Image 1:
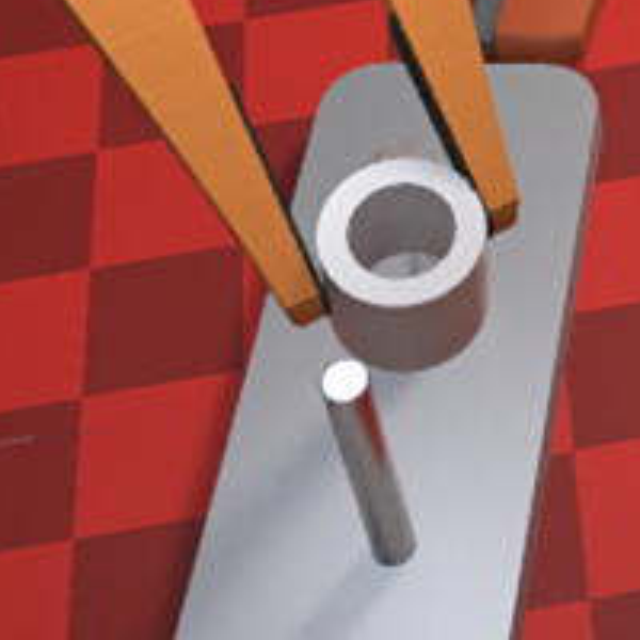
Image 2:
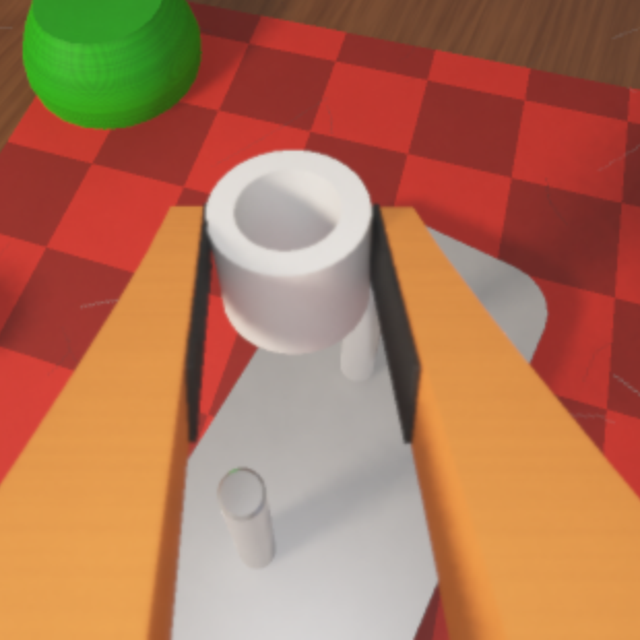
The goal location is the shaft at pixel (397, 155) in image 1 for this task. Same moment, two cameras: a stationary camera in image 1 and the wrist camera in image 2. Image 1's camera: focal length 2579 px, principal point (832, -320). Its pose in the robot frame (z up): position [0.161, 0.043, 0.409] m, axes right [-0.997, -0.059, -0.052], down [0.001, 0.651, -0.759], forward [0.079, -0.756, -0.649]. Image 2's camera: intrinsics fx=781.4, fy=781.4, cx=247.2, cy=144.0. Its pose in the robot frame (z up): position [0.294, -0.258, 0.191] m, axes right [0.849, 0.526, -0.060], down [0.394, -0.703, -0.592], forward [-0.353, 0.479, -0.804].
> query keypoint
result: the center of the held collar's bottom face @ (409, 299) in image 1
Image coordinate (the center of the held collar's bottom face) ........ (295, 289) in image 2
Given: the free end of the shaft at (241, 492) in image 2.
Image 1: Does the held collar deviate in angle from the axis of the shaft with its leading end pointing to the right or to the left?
Left
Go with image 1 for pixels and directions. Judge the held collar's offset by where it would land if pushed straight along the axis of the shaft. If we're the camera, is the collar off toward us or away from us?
toward us
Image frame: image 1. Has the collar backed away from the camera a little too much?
No
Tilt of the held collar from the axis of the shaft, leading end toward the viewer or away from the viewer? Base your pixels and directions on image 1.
Away
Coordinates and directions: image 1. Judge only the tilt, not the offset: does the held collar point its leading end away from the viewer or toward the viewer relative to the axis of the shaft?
Away
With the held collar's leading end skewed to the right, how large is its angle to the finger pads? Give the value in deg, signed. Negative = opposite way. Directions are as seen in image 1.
-5
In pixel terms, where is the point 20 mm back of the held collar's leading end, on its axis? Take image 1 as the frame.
(402, 237)
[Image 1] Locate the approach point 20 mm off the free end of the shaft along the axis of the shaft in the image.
(378, 79)
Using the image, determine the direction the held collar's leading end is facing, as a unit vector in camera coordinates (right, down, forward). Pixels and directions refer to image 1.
[-0.07, 0.67, 0.74]
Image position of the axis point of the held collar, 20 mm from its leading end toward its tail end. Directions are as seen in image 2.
(288, 216)
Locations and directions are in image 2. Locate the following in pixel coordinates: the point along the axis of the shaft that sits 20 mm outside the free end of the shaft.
(231, 458)
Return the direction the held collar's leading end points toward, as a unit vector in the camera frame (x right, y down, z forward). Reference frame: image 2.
[0.10, 0.72, 0.69]
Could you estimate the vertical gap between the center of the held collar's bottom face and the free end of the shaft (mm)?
4 mm
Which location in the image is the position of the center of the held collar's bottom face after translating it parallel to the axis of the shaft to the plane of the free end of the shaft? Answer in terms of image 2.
(296, 300)
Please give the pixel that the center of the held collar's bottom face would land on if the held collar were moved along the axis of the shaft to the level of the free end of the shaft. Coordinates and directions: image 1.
(413, 315)
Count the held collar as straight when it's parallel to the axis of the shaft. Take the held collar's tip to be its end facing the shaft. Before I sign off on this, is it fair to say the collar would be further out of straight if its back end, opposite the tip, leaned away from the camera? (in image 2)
Yes
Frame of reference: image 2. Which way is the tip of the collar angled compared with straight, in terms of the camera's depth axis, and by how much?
Toward the camera, 10°
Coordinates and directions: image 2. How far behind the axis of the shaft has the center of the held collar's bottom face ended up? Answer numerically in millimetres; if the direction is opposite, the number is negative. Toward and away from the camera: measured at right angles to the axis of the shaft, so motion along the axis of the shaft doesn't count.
+32
